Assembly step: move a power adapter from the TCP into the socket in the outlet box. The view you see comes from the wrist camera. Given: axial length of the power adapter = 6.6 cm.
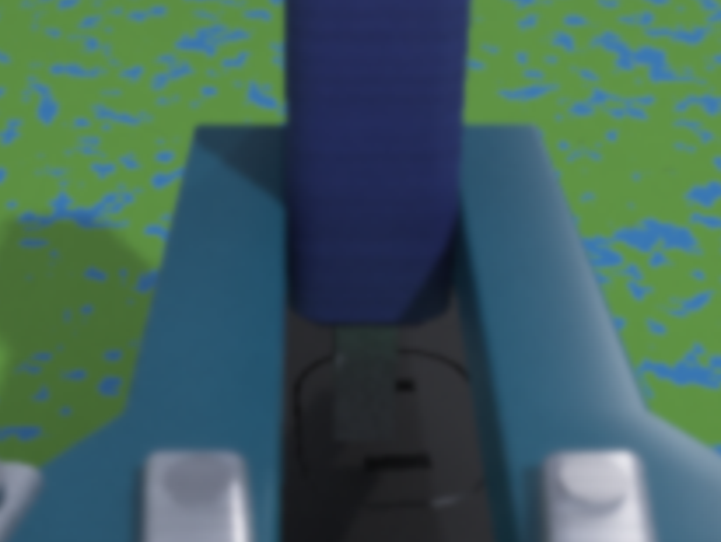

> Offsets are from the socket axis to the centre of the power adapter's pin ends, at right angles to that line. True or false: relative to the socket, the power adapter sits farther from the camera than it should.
True

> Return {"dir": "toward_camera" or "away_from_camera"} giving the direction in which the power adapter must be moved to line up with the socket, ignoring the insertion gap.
{"dir": "toward_camera"}

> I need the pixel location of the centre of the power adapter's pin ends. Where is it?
x=361, y=399

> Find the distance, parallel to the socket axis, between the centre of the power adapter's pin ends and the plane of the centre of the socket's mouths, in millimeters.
2 mm

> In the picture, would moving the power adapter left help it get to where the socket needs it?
No

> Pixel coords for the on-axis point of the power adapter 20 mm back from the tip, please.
x=365, y=249

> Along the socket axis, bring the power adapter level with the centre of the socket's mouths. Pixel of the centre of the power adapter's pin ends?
x=361, y=411

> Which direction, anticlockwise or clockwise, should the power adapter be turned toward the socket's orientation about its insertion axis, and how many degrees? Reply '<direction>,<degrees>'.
anticlockwise,4

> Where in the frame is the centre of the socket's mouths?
x=390, y=423

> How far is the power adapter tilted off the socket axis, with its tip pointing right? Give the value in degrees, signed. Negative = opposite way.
0
